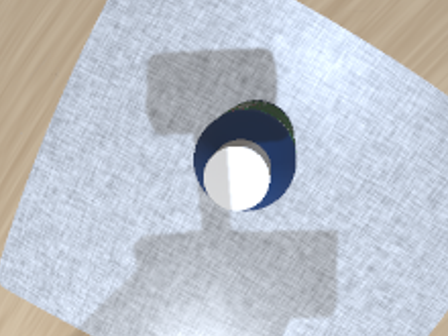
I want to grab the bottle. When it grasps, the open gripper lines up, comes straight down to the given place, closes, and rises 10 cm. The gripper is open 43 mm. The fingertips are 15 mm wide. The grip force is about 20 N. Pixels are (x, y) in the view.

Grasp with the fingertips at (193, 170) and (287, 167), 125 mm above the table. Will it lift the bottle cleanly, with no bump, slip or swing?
Yes
